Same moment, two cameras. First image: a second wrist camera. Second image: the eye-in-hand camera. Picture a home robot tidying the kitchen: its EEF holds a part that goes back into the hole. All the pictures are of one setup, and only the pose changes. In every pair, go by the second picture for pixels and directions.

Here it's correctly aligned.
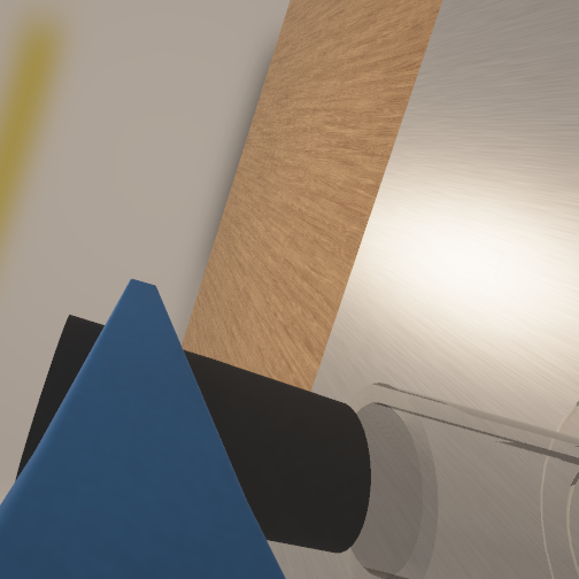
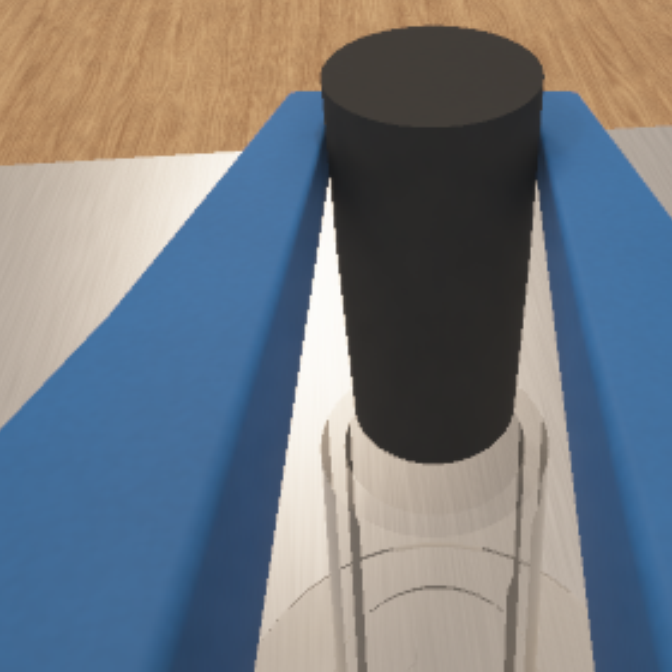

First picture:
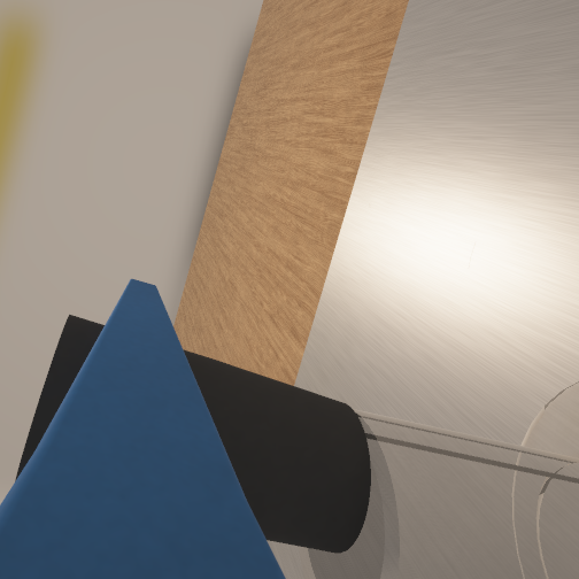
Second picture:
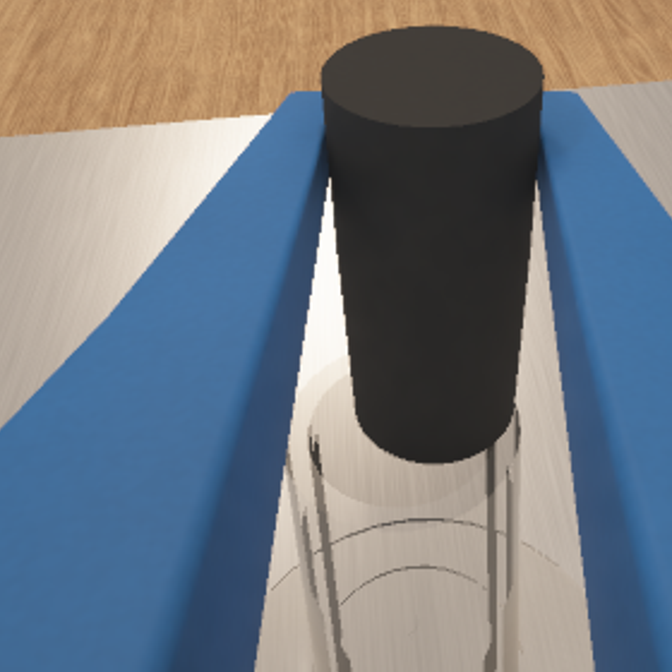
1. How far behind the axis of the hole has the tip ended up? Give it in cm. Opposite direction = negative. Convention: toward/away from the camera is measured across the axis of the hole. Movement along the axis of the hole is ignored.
+0.29

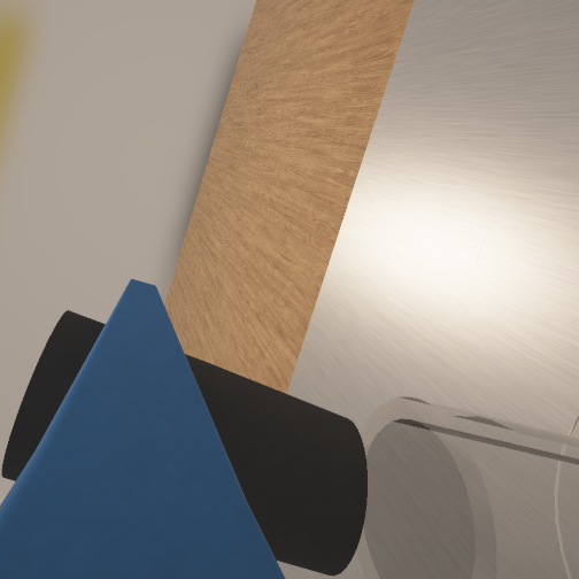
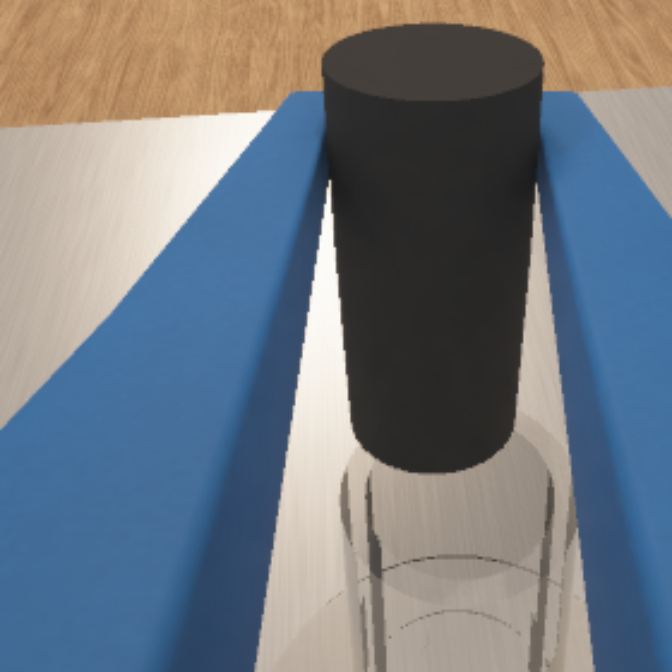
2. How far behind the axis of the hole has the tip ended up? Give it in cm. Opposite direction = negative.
+0.43

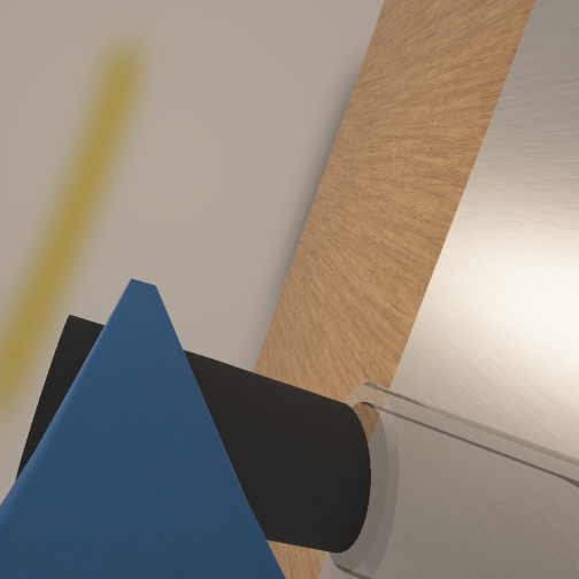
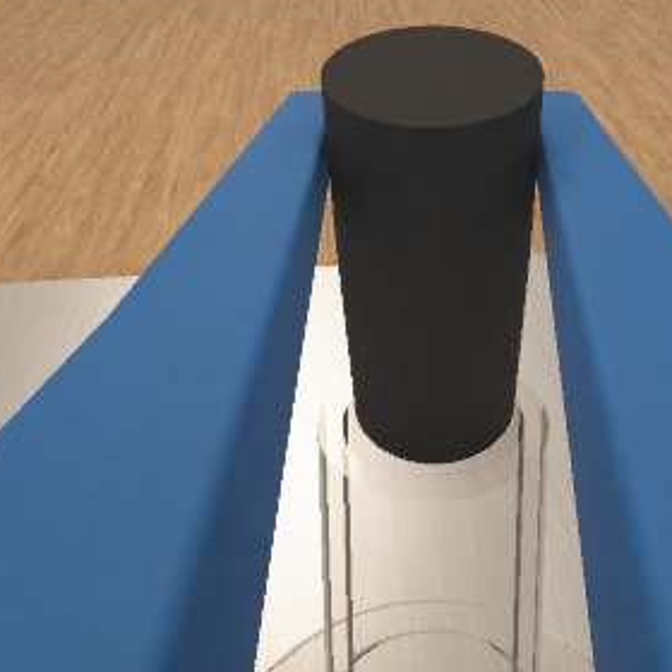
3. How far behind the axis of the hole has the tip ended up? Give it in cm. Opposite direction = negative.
0.00

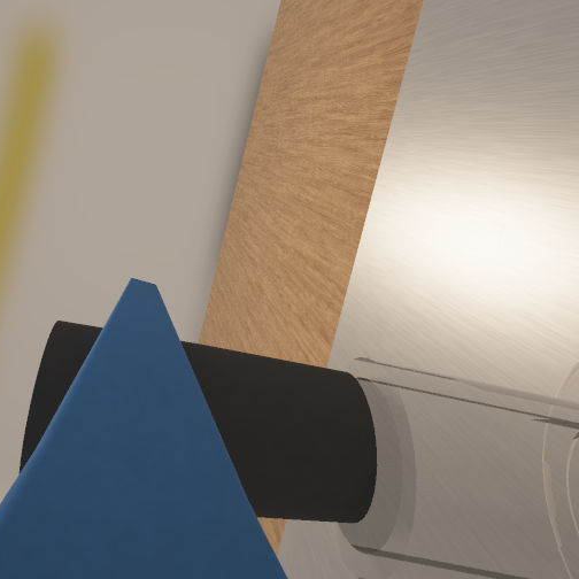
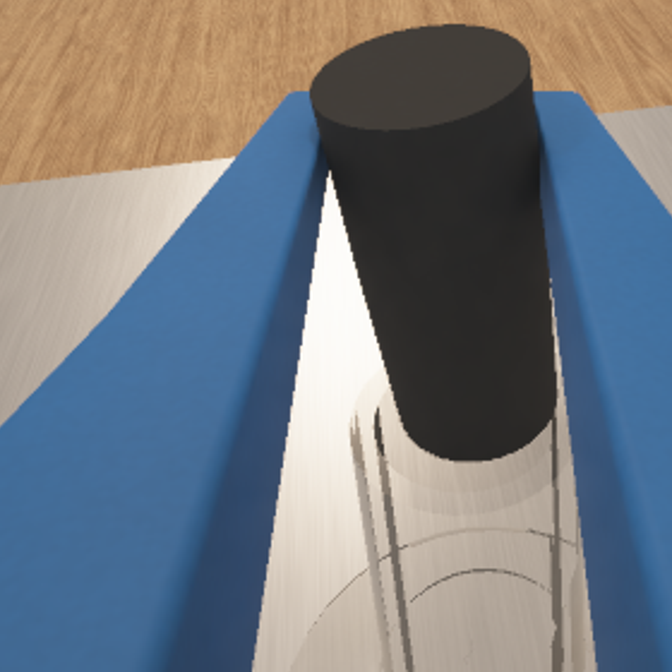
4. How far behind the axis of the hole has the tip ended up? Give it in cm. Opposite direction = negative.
+0.05
